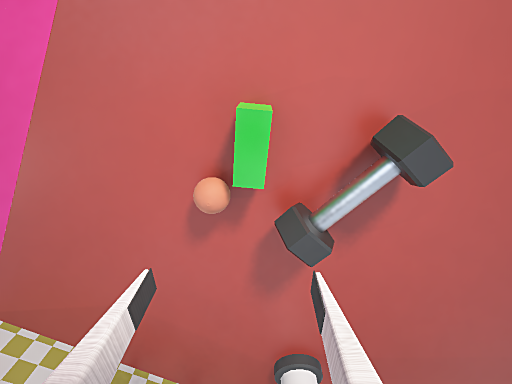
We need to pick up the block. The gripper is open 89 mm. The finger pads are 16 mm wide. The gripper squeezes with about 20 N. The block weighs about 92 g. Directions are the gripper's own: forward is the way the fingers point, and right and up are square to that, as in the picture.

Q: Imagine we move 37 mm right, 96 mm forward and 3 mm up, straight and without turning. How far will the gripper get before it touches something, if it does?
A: All the way
